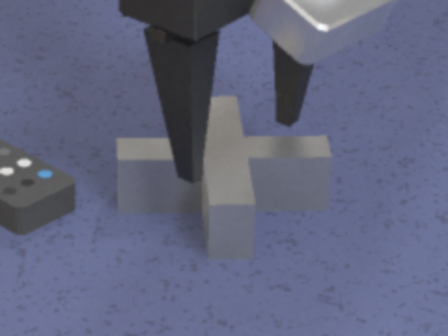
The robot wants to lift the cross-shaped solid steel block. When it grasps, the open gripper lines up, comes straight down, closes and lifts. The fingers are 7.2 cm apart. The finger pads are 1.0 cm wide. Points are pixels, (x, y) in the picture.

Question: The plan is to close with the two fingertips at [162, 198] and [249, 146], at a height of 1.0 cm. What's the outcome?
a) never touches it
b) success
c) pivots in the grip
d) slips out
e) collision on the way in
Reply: e
